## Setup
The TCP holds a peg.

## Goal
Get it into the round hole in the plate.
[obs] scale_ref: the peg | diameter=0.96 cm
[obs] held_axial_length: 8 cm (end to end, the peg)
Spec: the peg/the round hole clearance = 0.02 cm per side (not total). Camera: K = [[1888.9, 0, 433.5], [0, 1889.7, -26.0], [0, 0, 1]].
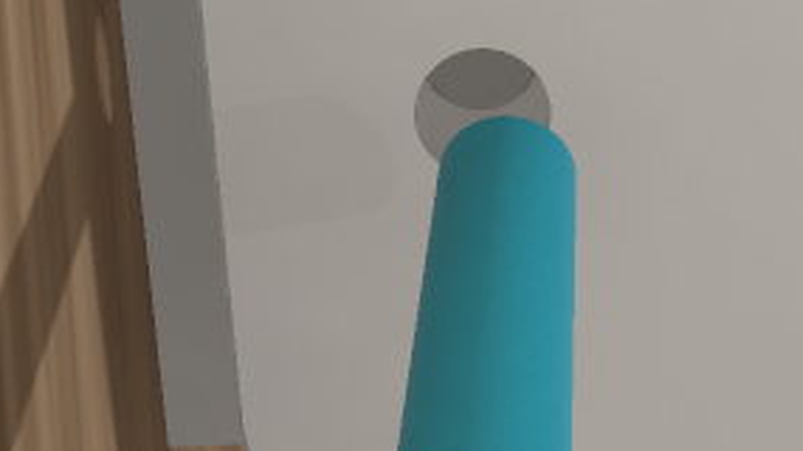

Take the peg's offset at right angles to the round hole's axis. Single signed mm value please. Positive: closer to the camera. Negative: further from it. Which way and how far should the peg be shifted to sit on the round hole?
2.3
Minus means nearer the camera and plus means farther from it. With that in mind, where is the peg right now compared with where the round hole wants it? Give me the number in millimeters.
+2.3 mm
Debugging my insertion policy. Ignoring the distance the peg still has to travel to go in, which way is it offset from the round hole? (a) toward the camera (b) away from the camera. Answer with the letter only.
b
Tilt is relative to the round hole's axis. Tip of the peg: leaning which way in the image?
Right
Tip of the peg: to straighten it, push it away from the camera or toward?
Away
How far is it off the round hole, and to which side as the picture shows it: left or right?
1.5 mm to the right
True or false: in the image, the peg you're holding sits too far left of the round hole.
False
